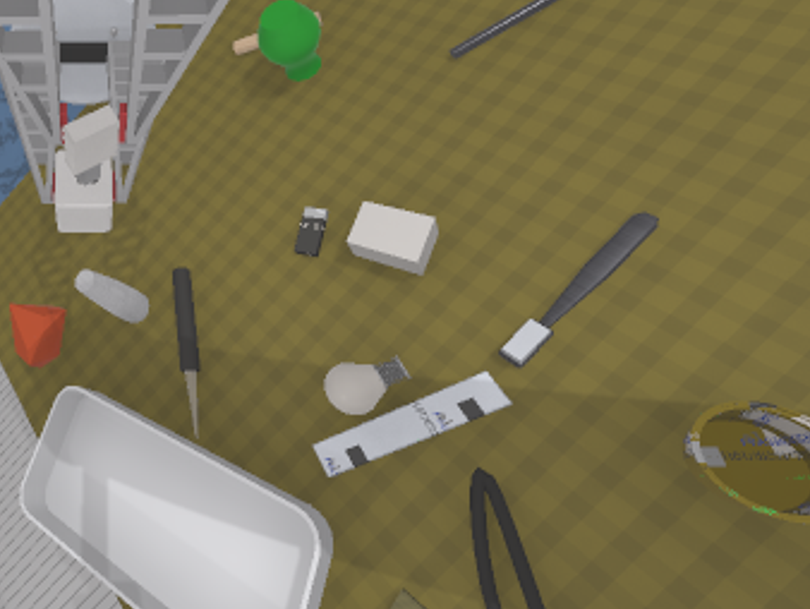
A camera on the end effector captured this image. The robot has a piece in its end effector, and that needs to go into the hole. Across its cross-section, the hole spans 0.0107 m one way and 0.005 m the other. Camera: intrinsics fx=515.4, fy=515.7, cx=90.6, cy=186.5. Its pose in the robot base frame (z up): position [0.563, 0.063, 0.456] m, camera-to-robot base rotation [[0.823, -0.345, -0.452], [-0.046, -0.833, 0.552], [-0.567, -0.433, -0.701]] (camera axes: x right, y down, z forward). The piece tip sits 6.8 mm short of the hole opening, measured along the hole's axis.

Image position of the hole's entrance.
[87, 177]
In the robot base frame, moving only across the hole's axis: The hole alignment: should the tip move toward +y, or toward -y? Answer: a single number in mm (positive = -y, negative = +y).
-4.5
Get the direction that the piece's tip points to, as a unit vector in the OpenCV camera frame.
[-0.02, 0.40, 0.92]
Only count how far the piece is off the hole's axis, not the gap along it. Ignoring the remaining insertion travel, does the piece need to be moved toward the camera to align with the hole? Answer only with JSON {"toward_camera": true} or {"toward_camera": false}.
{"toward_camera": false}
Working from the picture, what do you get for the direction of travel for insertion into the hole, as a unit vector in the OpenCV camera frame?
[0.00, 0.50, 0.87]
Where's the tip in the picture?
[90, 178]
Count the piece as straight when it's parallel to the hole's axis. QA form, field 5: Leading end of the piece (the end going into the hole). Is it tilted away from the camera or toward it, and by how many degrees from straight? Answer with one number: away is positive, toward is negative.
6°
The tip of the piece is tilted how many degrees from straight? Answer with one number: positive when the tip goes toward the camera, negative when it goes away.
-6°
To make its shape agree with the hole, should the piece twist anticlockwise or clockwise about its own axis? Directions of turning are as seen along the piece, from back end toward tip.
clockwise
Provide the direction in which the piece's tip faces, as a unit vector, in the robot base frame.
[-0.57, 0.18, -0.81]
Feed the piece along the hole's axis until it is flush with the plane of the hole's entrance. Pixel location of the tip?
[90, 187]
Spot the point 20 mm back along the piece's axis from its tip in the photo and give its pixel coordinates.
[90, 153]
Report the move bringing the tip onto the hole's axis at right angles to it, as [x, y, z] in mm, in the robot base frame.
[-0.5, 4.5, 0.7]
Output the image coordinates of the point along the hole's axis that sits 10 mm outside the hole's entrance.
[87, 163]
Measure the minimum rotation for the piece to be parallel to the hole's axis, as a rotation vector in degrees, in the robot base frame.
[-5, -1, 4]
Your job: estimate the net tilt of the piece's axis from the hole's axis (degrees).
6
